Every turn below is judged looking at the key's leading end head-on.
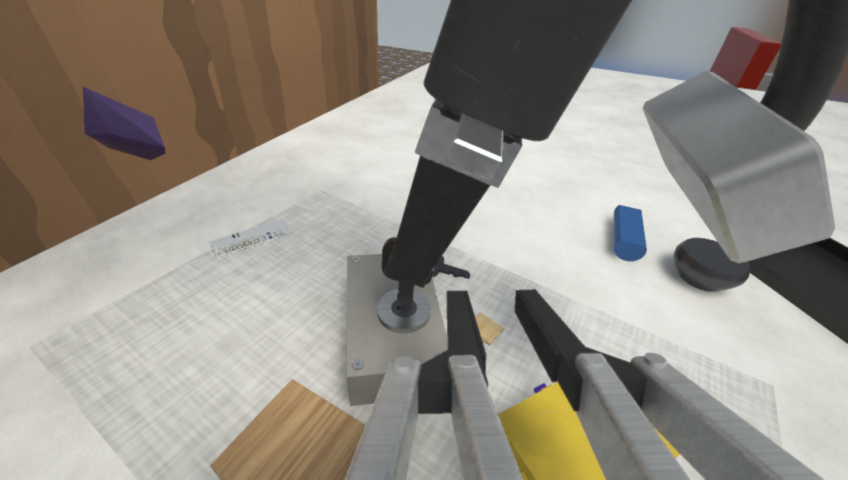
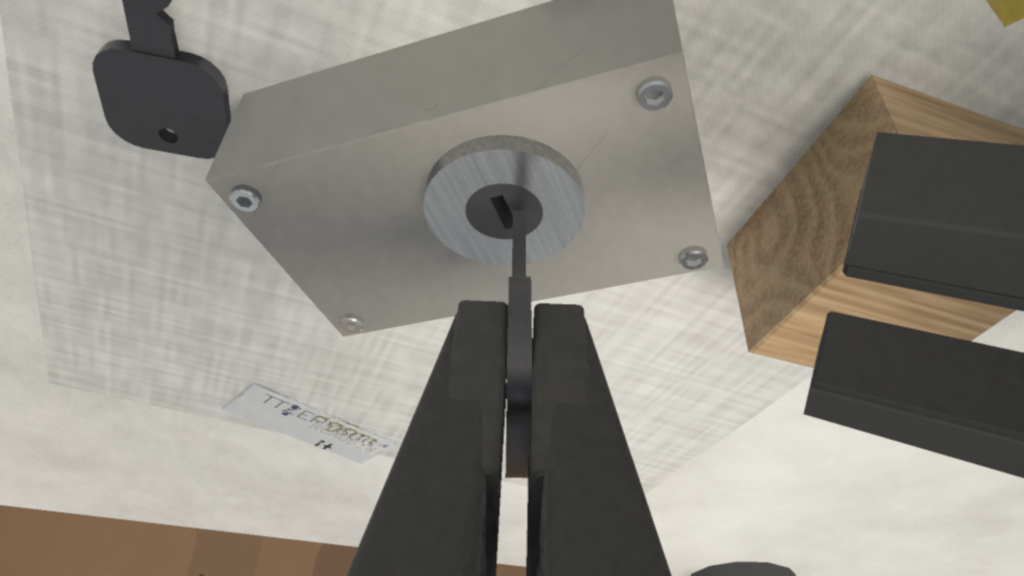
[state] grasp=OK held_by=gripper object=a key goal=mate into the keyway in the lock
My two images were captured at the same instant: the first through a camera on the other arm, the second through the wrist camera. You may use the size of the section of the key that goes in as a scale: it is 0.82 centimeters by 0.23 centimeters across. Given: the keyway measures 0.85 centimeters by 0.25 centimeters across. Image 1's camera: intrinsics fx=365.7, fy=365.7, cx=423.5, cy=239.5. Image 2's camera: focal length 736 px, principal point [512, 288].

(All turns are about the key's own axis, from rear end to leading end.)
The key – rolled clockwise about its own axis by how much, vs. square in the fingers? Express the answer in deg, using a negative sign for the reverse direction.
0

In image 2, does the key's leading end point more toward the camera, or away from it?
Away
